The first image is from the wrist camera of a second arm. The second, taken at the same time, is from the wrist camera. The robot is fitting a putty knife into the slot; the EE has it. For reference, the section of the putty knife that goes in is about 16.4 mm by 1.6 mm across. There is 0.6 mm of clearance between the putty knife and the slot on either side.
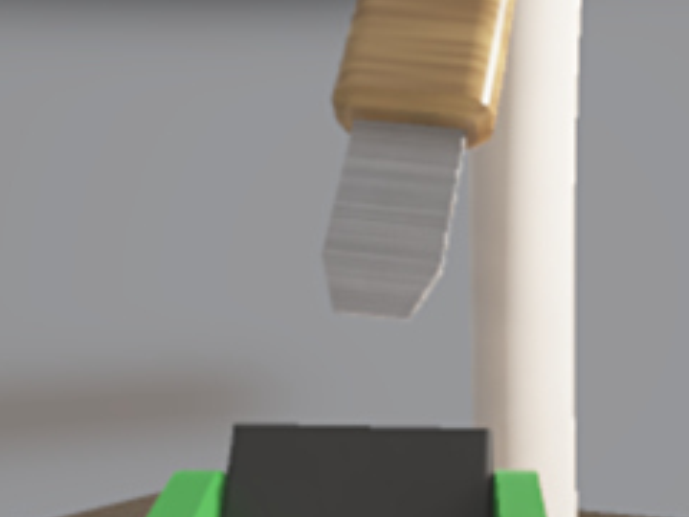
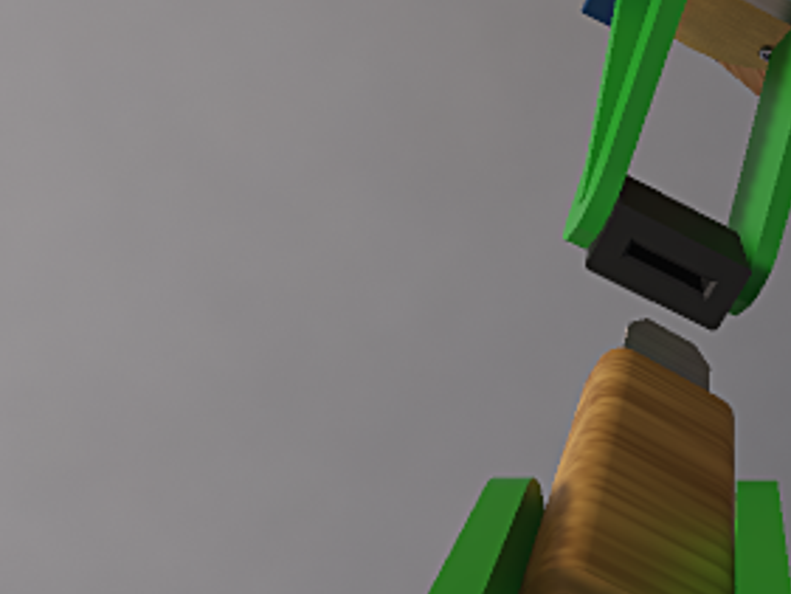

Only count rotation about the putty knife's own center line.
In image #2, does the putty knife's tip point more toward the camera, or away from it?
Away
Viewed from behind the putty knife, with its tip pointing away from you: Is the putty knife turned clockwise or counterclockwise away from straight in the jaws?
Clockwise
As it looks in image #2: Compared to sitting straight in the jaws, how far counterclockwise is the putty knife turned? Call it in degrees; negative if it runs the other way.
-30
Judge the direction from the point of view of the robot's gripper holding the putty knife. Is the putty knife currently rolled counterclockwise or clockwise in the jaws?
Clockwise
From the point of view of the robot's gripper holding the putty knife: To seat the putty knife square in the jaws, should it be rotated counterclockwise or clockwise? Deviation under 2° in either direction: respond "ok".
Counterclockwise
